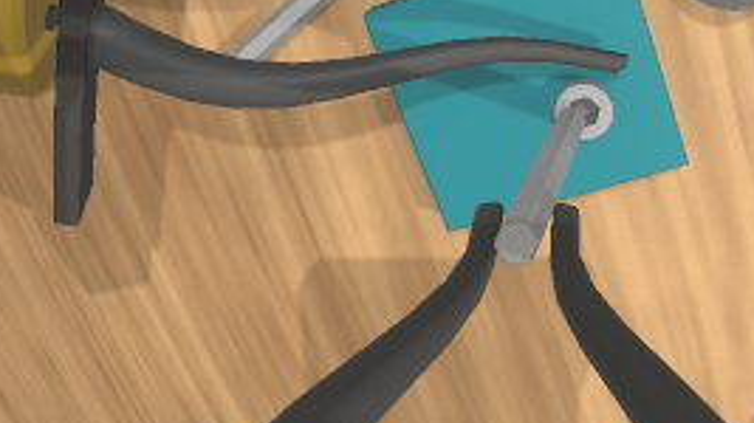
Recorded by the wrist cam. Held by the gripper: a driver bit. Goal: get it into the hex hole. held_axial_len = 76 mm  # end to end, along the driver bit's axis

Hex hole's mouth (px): [583, 112]
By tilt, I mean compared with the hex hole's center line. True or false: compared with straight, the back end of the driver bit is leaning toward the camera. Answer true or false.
true
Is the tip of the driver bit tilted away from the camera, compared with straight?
Yes
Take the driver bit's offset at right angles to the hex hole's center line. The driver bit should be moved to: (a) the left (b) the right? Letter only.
b
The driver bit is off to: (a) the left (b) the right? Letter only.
a
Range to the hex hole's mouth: 20.5 cm
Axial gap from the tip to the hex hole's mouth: 0.0018 m
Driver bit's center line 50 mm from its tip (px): [540, 190]
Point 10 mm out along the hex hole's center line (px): [583, 126]
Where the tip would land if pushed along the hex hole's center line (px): [571, 118]
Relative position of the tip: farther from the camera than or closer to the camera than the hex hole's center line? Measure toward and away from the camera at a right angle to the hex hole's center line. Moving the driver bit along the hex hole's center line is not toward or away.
Farther
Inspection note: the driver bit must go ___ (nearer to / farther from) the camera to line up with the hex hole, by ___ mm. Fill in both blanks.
Nearer to, 1.6 mm
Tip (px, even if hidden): [571, 121]
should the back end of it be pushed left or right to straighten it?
right
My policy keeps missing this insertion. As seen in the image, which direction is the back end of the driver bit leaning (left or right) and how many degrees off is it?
Left, 5 degrees
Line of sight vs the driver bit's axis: 15 deg
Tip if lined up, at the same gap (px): [583, 114]
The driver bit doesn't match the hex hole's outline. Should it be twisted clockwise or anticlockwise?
anticlockwise
